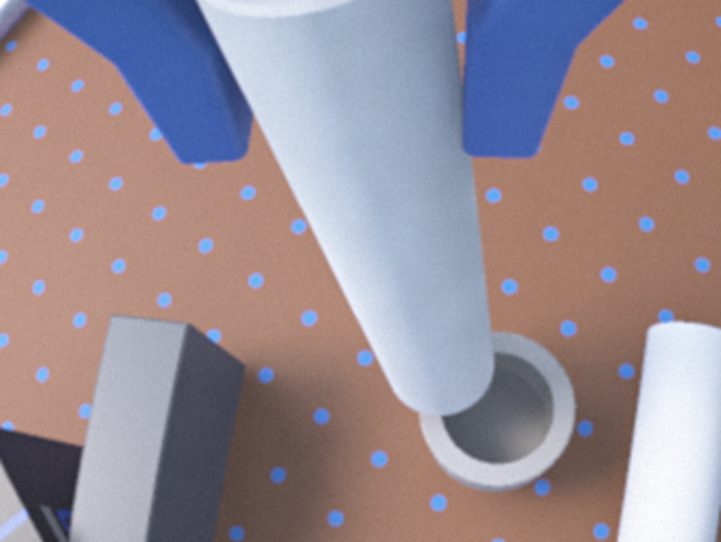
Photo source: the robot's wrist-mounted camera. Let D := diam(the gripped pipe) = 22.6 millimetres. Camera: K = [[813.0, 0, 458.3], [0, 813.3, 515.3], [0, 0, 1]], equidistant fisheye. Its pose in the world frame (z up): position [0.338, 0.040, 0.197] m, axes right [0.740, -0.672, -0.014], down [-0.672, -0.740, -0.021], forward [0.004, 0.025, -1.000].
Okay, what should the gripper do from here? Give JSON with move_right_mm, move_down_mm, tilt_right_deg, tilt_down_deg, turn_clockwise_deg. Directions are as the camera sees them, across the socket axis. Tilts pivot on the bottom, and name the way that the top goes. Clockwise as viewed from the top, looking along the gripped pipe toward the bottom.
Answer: {"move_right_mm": 12.1, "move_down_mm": 8.6, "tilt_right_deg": 4, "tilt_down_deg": 8, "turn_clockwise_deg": 0}
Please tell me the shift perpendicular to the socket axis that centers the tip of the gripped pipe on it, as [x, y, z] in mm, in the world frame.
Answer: [3.2, -14.5, 0.0]
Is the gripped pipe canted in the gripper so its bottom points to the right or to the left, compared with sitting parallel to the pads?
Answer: Right
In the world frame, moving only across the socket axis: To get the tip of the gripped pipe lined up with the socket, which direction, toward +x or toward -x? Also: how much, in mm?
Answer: +x, 3 mm
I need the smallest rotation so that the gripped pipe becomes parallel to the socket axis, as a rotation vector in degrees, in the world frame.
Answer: [8, -3, 0]
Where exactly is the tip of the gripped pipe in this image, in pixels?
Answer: (440, 364)
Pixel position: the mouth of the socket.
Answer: (497, 407)
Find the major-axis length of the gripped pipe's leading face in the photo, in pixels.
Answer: 106 px
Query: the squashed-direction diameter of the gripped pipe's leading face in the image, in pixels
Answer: 98 px
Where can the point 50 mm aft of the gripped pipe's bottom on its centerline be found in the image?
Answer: (408, 257)
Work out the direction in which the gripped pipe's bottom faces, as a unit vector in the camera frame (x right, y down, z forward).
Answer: [0.08, 0.16, 0.98]
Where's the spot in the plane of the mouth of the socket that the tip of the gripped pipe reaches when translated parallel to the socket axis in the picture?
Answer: (441, 368)
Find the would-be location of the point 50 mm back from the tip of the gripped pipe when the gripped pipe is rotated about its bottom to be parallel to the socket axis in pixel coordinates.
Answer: (428, 297)
